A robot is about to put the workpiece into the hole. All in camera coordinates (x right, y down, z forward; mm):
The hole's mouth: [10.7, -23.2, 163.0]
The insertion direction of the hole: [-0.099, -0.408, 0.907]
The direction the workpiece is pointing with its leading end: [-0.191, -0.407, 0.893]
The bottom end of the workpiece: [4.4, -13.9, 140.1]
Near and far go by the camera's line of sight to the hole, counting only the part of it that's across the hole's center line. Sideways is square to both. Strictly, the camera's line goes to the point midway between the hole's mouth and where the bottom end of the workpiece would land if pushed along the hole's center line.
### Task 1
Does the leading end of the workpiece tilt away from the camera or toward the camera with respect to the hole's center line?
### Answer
toward

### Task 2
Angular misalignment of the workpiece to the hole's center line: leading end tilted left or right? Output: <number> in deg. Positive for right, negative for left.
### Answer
-5

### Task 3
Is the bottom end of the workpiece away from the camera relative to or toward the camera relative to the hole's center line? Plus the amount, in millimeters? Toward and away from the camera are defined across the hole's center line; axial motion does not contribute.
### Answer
toward, 4.7 mm

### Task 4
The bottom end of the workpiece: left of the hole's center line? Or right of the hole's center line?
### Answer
left
